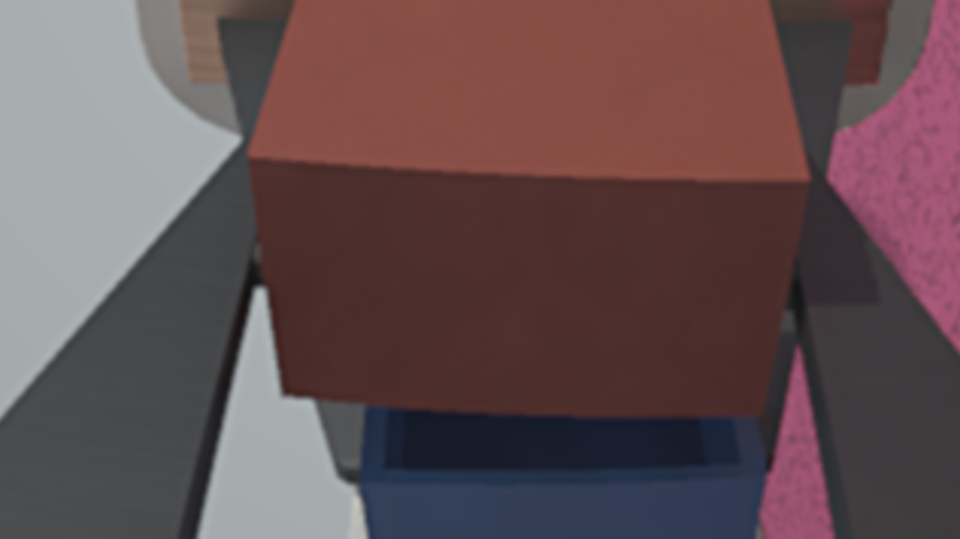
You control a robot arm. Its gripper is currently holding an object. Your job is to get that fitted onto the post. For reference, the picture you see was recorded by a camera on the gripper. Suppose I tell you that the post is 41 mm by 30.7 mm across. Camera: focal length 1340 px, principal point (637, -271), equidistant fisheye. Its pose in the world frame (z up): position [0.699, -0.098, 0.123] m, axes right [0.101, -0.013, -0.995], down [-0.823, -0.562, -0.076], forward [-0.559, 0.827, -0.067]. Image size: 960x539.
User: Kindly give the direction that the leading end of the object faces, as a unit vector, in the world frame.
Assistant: [-0.98, -0.22, -0.02]

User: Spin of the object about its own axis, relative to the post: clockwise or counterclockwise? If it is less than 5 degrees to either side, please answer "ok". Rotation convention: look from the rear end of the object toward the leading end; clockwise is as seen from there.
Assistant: ok

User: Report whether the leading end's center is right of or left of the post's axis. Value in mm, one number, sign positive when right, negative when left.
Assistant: -4

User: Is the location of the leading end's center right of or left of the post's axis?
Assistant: left

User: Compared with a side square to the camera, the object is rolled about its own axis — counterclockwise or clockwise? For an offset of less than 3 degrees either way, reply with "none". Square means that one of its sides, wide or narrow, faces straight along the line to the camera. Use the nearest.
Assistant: none

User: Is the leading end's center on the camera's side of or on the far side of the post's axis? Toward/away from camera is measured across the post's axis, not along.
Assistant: far side

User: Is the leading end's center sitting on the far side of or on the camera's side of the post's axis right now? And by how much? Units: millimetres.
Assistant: 2 mm to the far side

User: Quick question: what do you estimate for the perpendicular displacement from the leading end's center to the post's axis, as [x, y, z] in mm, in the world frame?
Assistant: [0.6, -1.6, -3.6]

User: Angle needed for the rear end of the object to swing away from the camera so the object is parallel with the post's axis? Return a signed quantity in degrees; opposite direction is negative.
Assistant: 1

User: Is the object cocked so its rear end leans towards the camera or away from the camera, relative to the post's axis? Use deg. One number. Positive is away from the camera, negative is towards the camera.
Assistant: -1

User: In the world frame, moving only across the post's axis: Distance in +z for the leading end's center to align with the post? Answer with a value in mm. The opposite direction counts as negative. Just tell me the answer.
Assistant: -4

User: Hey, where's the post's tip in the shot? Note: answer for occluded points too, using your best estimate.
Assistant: (557, 375)

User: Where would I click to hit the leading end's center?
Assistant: (524, 287)

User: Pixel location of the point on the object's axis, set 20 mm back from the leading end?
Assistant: (529, 141)

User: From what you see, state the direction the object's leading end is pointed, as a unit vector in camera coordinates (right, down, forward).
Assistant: [-0.07, 0.93, 0.37]

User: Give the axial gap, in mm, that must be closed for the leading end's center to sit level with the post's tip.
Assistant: 12 mm

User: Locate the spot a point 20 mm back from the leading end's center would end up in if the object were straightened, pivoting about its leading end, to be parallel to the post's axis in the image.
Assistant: (525, 138)

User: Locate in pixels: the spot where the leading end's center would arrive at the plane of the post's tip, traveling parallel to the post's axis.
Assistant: (524, 363)
